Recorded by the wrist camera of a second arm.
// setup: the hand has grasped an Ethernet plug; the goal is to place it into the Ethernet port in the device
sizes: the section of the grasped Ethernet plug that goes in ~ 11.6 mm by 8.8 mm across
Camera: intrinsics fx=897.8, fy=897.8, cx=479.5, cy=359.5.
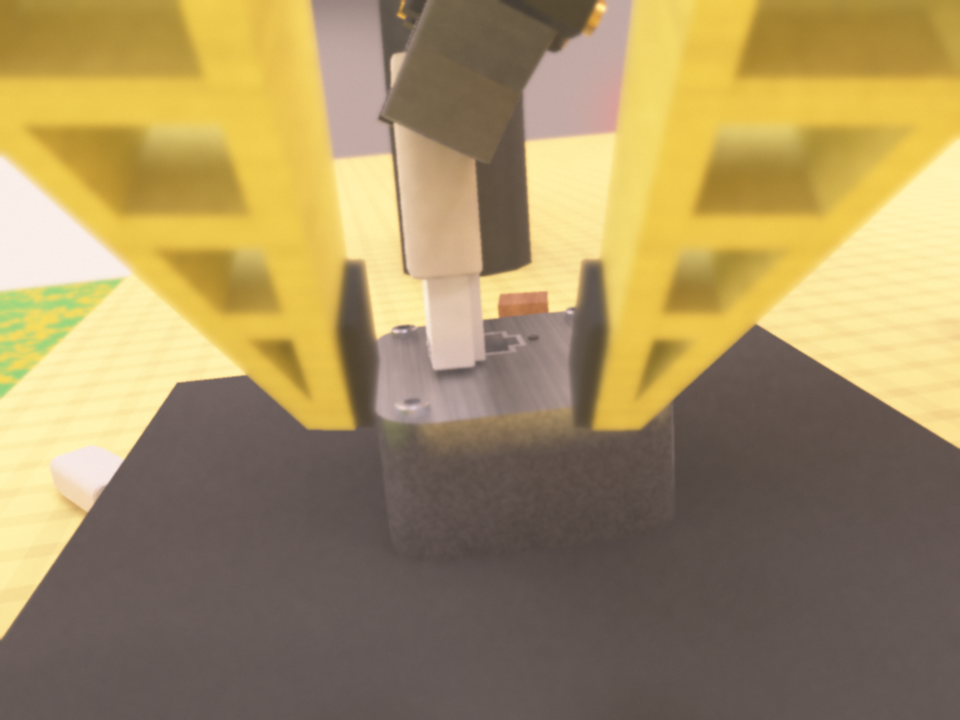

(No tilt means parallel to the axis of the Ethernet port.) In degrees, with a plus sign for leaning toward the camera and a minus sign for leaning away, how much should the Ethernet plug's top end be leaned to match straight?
+3°
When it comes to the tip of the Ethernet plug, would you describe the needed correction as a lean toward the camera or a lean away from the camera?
Away
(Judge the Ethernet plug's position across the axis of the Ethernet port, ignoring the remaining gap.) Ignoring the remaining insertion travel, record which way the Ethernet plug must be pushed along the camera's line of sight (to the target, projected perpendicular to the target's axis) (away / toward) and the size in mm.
Away, 10 mm
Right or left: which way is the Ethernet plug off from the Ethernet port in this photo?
It's off to the left.
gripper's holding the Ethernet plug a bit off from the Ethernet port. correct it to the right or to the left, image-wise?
to the right
